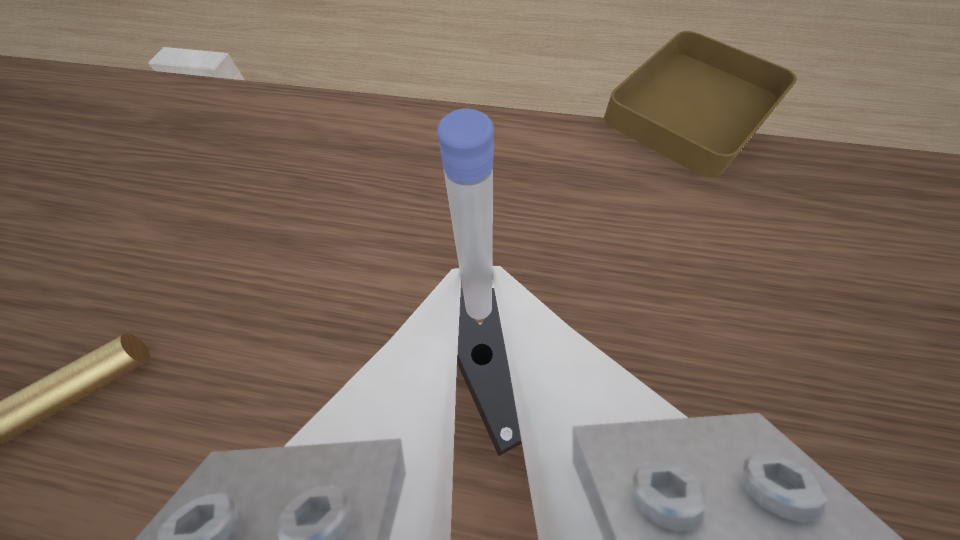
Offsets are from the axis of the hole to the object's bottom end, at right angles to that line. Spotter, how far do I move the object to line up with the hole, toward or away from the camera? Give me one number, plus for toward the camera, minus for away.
+6.2 mm
